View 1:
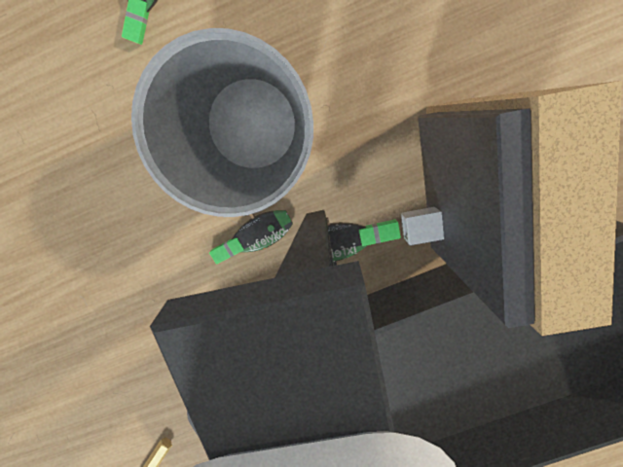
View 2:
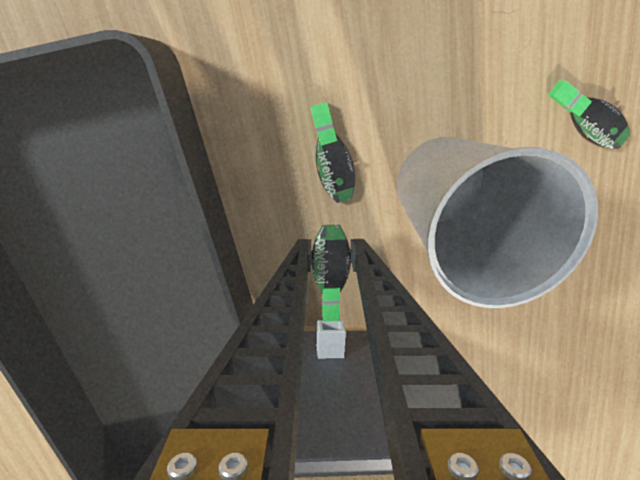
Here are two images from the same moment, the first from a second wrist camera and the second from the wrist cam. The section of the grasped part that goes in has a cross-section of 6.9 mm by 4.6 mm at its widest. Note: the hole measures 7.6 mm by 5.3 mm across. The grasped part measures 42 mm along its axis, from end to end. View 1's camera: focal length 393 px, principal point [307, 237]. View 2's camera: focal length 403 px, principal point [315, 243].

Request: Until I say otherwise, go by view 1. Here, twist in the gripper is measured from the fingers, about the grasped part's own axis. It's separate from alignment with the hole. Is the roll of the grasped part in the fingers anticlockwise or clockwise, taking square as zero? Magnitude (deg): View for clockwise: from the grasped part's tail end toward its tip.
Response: 4 degrees anticlockwise
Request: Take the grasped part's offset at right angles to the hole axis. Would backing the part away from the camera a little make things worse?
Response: Yes
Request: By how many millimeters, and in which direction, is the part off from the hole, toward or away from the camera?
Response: 1.8 mm away from the camera
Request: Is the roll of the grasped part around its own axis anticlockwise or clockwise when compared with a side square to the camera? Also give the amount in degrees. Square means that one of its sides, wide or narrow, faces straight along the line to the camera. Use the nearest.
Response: Can't tell exactly from this view: probably between 39 degrees clockwise and 11 degrees clockwise. A closer look or another angle would help.
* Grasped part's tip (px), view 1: [398, 228]
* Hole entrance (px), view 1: [405, 228]
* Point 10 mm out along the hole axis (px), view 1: [380, 233]
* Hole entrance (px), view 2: [331, 325]
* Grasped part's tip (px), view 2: [331, 318]
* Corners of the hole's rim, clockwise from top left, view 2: [322, 322], [339, 322], [340, 329], [323, 329]
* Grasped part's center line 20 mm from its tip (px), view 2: [331, 276]
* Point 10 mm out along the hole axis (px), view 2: [332, 305]
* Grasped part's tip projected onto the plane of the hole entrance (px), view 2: [330, 323]
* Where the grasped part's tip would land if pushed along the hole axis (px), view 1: [403, 227]
